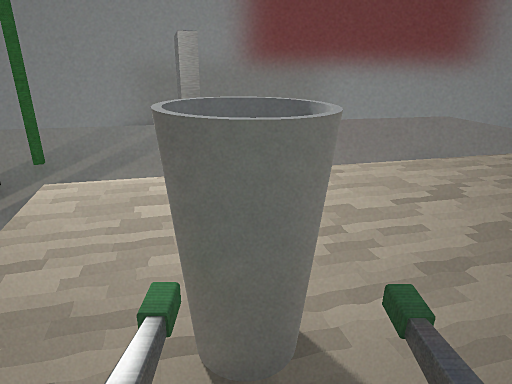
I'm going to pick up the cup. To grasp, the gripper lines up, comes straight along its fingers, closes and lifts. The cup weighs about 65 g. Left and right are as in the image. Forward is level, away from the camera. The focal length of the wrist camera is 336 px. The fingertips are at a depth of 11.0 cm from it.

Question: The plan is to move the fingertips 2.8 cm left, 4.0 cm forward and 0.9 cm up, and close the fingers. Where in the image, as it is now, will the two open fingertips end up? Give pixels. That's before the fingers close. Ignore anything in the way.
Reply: (132, 215) and (286, 216)

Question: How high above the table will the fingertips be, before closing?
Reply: 6.2 cm

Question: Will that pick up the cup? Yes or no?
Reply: No

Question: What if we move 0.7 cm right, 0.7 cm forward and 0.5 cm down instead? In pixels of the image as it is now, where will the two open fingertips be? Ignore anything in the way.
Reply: (204, 291) and (392, 292)

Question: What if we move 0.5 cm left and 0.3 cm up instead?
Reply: (164, 285) and (367, 287)

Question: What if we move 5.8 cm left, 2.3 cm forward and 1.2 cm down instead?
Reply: (50, 280) and (215, 281)

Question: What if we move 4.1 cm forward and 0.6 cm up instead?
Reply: (199, 220) and (351, 222)
